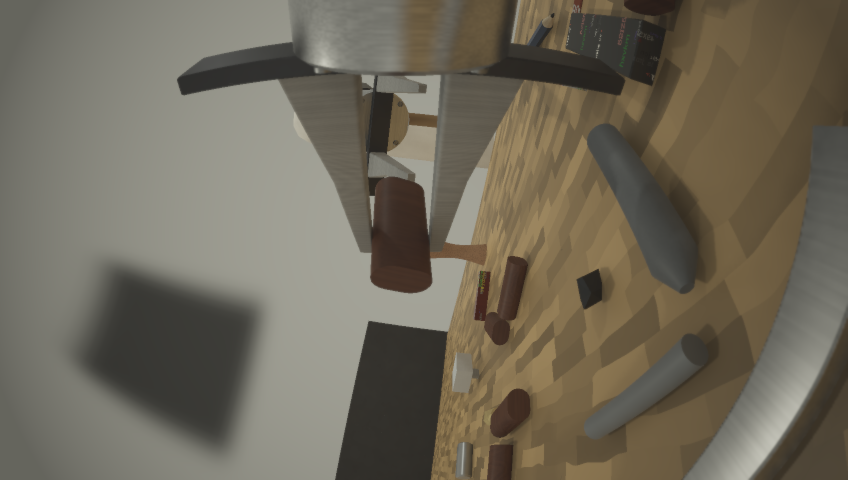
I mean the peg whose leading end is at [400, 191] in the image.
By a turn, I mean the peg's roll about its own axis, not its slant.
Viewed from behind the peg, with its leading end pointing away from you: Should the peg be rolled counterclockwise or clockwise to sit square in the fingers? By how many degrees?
counterclockwise, 21 degrees
